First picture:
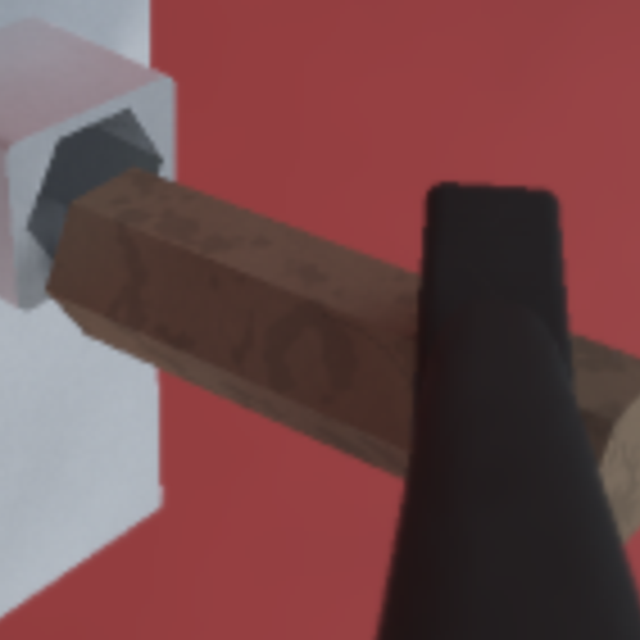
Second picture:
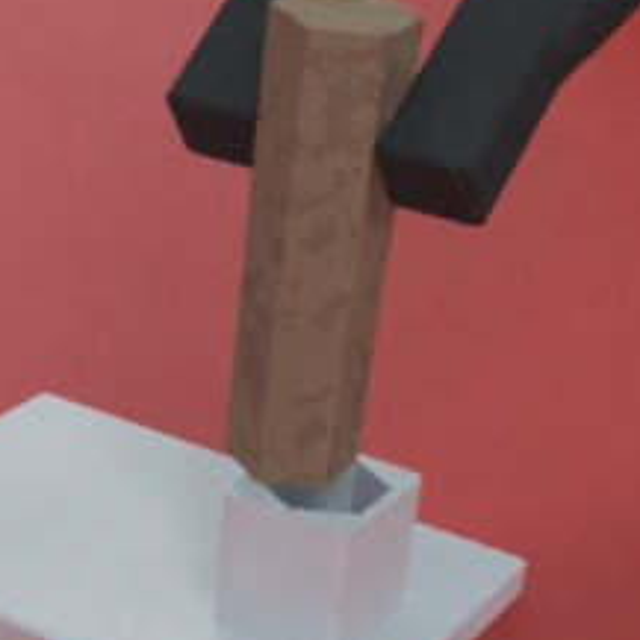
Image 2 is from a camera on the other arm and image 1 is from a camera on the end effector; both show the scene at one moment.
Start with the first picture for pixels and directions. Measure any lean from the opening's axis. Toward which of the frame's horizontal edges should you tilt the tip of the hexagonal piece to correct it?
Toward the top edge

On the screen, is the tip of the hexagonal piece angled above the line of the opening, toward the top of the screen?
No

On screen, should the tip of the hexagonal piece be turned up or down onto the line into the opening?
up

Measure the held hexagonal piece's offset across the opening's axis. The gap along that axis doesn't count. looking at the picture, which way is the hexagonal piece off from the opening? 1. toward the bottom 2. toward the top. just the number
1

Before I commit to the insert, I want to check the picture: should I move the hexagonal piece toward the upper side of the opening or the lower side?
Move it toward the upper side in the picture.

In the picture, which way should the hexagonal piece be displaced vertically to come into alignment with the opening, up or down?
Up

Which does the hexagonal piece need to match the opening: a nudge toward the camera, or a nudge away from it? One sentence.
It needs a nudge toward the camera.

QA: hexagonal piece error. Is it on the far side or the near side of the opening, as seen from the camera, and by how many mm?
Far side, 3 mm

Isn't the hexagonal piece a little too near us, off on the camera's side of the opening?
No
